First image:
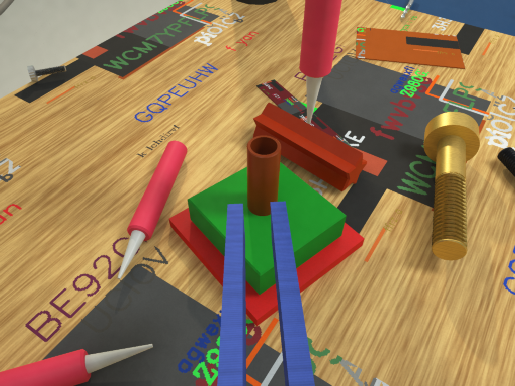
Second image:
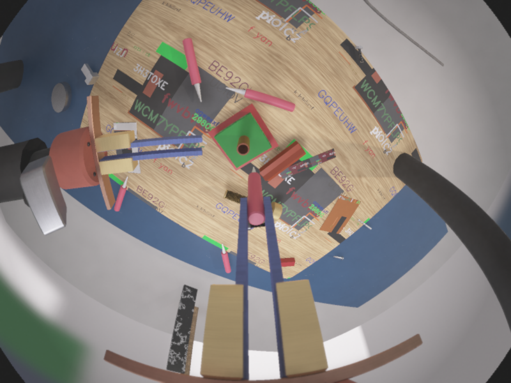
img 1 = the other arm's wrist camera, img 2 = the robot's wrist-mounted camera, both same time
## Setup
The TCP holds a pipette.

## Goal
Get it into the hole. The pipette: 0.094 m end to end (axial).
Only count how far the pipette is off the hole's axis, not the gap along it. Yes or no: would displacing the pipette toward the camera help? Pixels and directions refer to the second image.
Yes
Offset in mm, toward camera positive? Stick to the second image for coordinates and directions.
-21.4 mm
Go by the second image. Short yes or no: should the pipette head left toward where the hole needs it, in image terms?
Yes
